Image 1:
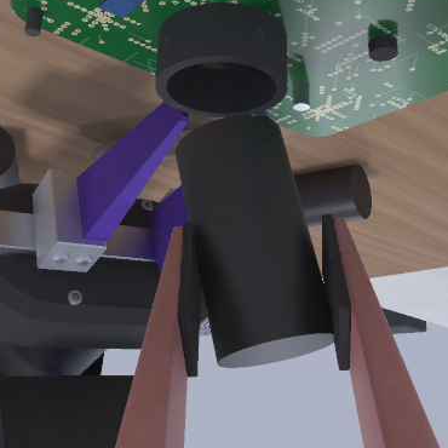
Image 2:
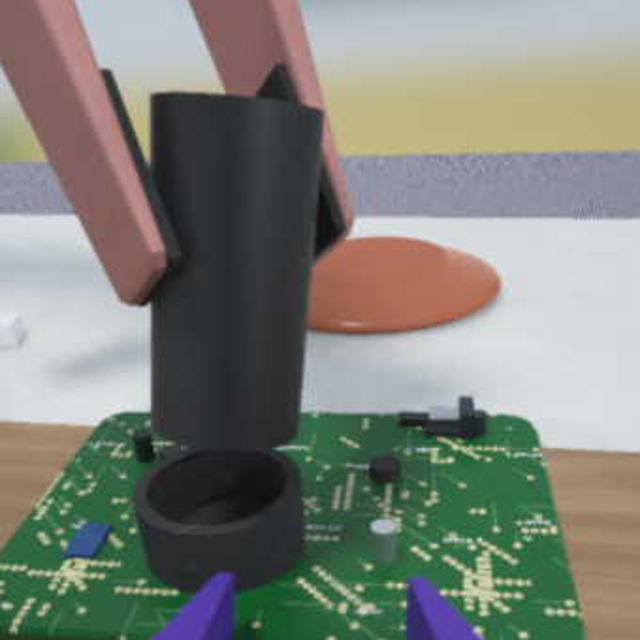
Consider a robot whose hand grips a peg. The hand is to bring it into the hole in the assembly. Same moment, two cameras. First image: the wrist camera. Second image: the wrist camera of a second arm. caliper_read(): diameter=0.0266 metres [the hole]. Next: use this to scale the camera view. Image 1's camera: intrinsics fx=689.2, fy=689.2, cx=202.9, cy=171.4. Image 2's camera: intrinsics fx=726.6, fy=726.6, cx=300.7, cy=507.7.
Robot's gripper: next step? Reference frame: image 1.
Swing the peg's tail end 13° to the left and 5° further from the camera, pivoting on its leading end. Move the peg 2.0 mm to the left and 3.3 mm nearer to the camera. Then push it straight in.
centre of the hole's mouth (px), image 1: [221, 89]
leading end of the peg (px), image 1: [228, 143]
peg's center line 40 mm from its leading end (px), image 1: [267, 305]
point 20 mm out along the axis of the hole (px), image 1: [219, 167]
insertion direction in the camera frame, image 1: [0.03, -0.94, 0.35]
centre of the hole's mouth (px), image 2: [217, 483]
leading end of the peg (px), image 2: [225, 427]
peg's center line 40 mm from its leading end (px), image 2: [235, 177]
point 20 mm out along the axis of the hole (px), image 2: [201, 386]
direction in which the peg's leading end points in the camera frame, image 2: [-0.08, 0.91, 0.40]
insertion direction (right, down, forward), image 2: [0.07, 0.82, 0.57]
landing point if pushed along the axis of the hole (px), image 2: [234, 487]
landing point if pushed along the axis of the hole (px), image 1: [229, 95]
